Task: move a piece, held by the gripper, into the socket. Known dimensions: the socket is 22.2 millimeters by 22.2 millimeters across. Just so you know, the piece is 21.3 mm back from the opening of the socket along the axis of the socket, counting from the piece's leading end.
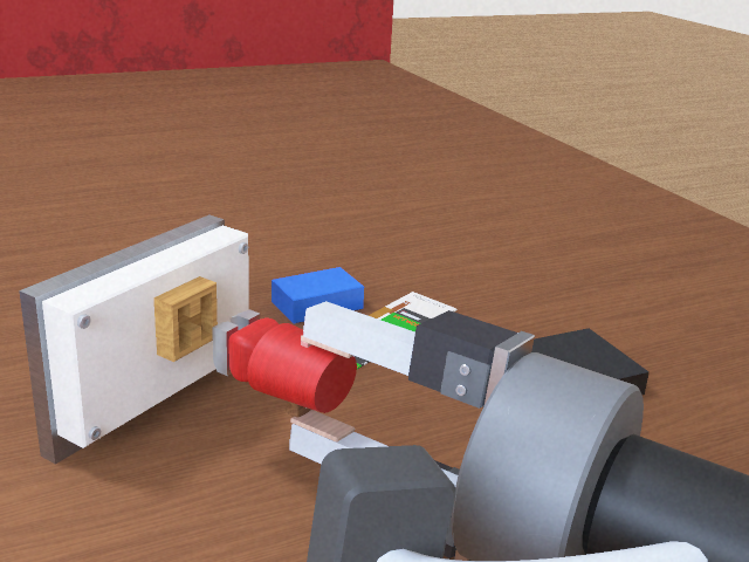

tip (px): (226, 337)
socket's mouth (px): (195, 322)
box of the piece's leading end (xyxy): [212, 313, 239, 361]
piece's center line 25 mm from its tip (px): (269, 355)
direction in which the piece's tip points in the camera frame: [-0.83, -0.28, 0.49]
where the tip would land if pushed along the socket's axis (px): (190, 323)
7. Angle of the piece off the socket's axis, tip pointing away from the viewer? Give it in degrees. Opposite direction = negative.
1
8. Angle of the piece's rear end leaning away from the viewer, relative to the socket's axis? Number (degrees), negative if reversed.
-1
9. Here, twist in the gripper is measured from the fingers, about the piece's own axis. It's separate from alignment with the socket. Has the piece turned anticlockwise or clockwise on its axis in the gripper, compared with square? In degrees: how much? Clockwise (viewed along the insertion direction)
9° anticlockwise
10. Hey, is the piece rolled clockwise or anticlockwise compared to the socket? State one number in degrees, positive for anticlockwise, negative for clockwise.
0
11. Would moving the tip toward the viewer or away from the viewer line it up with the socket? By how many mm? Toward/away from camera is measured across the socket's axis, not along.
3.0 mm away
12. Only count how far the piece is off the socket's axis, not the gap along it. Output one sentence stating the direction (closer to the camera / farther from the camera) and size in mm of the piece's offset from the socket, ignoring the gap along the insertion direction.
The piece is 3.0 mm closer to the camera.
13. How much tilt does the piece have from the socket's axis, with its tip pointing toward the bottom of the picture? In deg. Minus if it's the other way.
0
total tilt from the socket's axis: 1°
